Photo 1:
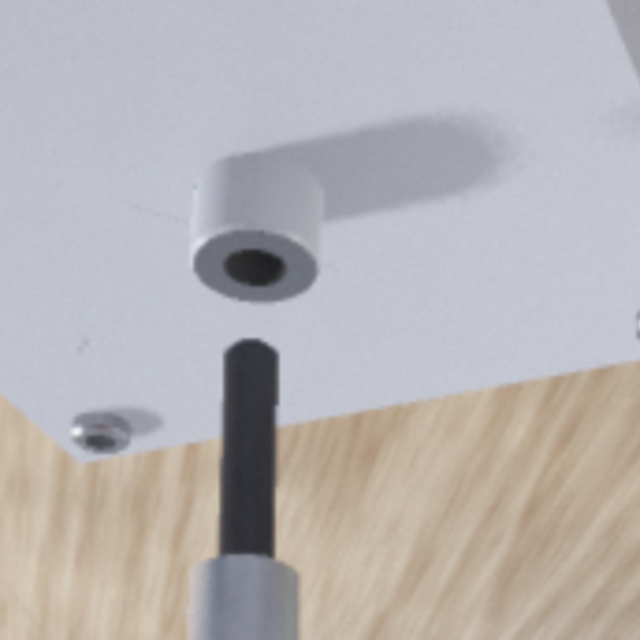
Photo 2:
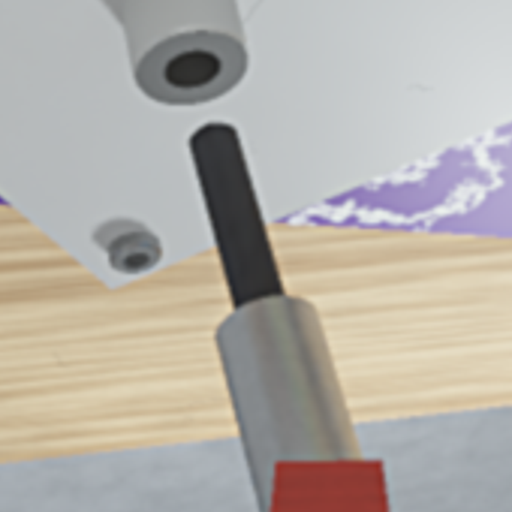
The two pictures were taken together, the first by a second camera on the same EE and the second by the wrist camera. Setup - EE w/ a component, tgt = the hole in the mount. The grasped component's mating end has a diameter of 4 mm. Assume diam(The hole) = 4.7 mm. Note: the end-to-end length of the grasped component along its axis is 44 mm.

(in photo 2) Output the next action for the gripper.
Swing the component's rear end 2° left, pivoting on its leading end. Then guide it straight in.
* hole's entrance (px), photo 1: (255,267)
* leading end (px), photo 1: (251,348)
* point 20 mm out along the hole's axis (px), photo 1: (242,510)
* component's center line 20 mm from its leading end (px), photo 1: (244,603)
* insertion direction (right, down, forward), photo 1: [0.01, -0.94, 0.35]
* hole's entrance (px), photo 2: (192,69)
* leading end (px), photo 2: (211,133)
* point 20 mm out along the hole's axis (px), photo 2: (240,277)
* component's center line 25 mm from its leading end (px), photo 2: (290,411)
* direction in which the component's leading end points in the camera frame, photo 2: [-0.27, -0.79, 0.56]
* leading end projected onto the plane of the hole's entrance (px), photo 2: (196,68)
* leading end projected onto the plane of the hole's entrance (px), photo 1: (255,270)
